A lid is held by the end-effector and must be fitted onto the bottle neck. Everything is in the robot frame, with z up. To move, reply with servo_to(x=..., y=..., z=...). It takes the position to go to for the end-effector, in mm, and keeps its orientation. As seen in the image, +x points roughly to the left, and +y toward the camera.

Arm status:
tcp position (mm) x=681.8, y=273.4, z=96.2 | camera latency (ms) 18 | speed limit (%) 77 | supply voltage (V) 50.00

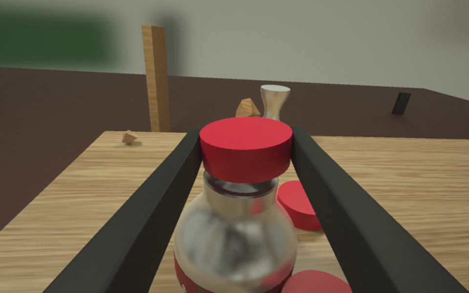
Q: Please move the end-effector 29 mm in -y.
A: servo_to(x=681.8, y=244.4, z=96.2)
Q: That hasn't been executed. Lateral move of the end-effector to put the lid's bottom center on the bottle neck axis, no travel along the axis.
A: servo_to(x=683.8, y=271.7, z=96.2)
